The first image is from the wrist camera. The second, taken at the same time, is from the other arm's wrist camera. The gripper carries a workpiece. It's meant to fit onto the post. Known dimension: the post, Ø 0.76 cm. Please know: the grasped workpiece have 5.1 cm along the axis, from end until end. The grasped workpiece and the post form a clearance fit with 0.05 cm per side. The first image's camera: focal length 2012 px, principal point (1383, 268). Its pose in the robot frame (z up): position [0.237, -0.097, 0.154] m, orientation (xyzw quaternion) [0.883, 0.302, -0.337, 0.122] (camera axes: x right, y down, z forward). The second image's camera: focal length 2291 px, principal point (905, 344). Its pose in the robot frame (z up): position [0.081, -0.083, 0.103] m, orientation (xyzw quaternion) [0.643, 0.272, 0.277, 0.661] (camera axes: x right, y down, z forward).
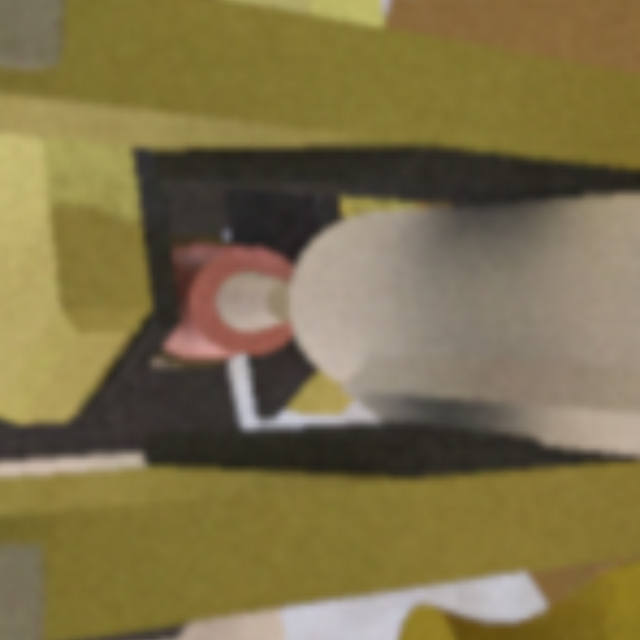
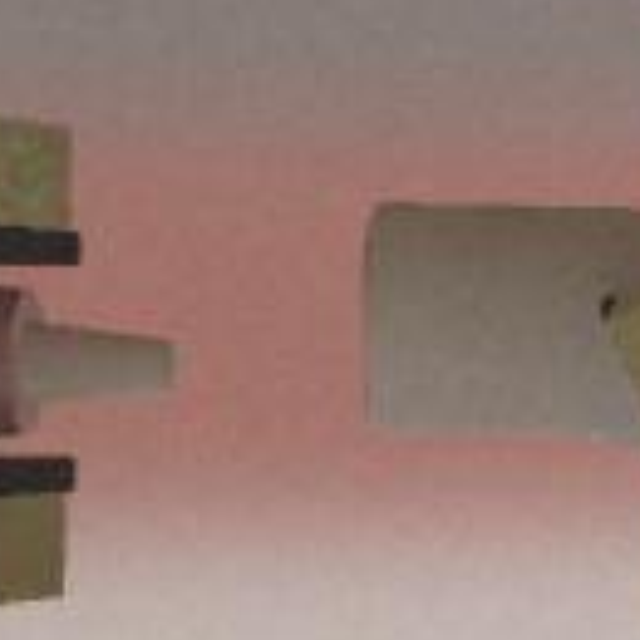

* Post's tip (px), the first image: (285, 301)
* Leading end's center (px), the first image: (384, 301)
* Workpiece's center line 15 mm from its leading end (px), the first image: (492, 302)
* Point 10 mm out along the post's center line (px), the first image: (346, 302)
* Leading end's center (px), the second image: (372, 316)
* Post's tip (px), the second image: (170, 364)
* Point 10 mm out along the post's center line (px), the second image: (390, 367)
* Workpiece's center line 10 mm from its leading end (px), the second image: (588, 319)
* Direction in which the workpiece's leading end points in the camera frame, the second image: [-0.99, -0.02, -0.13]
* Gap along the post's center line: 9.2 mm
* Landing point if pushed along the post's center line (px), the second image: (170, 312)
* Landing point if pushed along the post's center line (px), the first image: (326, 301)

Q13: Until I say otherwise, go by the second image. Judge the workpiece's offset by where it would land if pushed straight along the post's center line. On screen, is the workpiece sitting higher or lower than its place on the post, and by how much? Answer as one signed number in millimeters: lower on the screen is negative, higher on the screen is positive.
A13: +2.4 mm

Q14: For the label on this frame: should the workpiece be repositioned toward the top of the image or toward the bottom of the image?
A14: Bottom

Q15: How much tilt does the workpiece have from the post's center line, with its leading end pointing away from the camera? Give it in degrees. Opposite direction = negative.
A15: 0
